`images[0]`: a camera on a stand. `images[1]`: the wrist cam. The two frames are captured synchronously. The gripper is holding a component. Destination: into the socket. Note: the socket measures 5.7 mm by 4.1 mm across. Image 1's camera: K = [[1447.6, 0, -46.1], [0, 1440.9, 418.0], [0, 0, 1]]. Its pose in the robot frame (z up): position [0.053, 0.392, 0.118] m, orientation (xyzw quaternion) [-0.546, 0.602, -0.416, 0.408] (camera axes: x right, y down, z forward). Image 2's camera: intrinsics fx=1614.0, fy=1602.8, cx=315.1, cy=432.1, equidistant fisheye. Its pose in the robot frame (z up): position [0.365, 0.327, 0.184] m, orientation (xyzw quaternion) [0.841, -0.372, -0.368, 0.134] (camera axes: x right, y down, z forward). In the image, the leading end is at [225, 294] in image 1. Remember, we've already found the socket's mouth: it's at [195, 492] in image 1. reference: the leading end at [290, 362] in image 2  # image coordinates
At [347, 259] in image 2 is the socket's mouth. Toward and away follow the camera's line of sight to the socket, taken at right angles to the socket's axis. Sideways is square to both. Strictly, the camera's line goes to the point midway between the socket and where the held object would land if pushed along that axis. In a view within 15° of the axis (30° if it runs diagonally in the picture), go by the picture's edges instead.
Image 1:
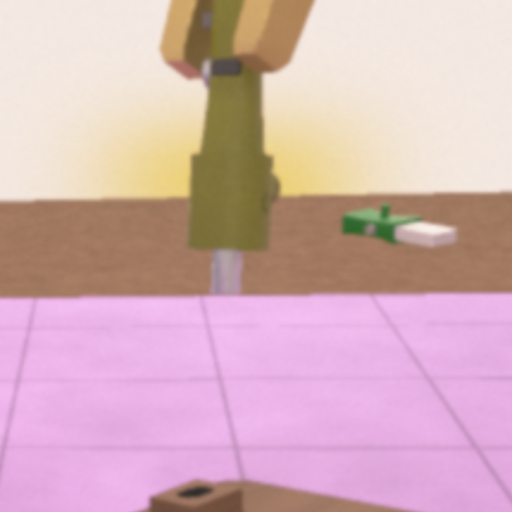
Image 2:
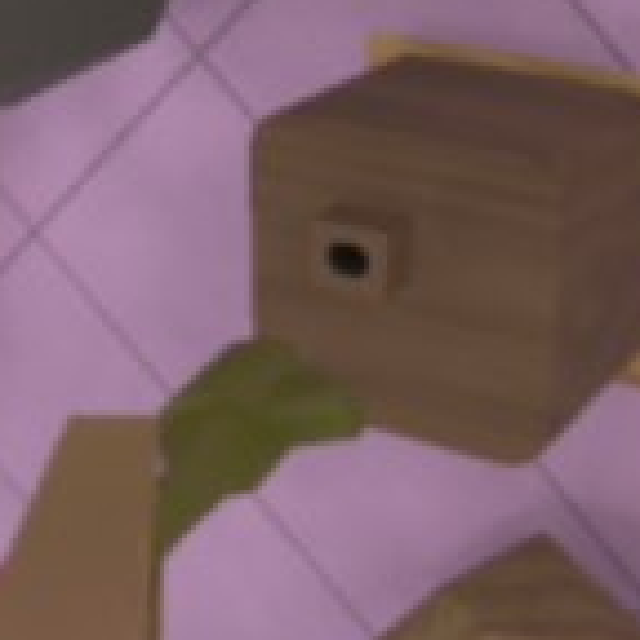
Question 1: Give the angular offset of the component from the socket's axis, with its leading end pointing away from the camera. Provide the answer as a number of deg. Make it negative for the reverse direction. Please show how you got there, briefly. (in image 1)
If it were straight, the component would be seen about 80° from end-on
It's seen about 88° from end-on
Its tail end leans 88 - 80 = 8° away from the camera, so its leading end points toward the camera
Answer: -8
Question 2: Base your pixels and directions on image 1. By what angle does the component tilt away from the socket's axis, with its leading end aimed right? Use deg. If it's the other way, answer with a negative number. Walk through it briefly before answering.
Leading end at [225, 294]
30 mm back along its center line: [236, 78]
If it were straight, that would be at [211, 78]
The difference has a component of 24.9 px right
At about 7.42 px/mm, that's 24.9 / 7.42 = 3.4 mm
Its tail end leans asin(3.4 / 30) = 7° that way, so its leading end points left
Answer: -7
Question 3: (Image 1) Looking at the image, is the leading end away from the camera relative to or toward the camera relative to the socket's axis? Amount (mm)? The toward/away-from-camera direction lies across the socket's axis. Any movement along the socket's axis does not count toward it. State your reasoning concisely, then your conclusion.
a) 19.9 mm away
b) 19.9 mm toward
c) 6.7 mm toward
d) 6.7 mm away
Image 1: leading end at [225, 294], socket at [195, 492]
Image 2: leading end at [290, 362], socket at [347, 259]
Let g be the gap along the axis, d the offset away from image 1's camera, and s the offset to the right in image 1
s ≈ 6.1 mm
In image 1 it looks 27.7 mm out along the axis: 0.95 g + 0.3 d = 27.7
In image 2 it looks 10.6 mm out along the axis: 0.6 g - 0.8 d - 0.04 s = 10.6
Solving: g = 27.0 mm, d = 6.7 mm
Answer: d
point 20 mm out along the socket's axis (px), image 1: [185, 355]
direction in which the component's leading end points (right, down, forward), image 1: [-0.03, 0.99, 0.13]
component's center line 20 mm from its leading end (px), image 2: [207, 449]
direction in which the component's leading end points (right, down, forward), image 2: [0.37, -0.44, 0.82]
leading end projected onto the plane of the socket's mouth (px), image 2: [416, 275]
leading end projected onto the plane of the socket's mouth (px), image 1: [236, 475]
